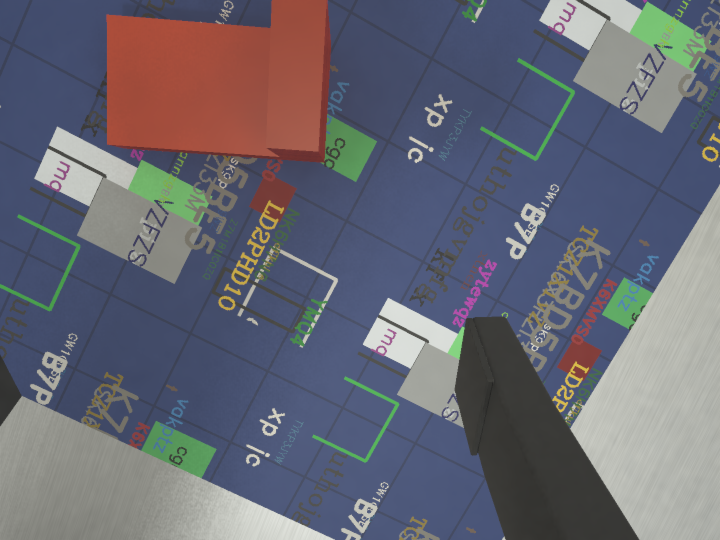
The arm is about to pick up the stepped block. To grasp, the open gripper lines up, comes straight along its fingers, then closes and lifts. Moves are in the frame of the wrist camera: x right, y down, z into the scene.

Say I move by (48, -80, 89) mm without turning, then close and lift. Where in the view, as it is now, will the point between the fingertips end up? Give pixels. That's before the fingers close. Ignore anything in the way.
(403, 128)

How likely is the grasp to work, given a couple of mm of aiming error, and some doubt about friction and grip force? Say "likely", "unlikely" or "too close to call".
too close to call
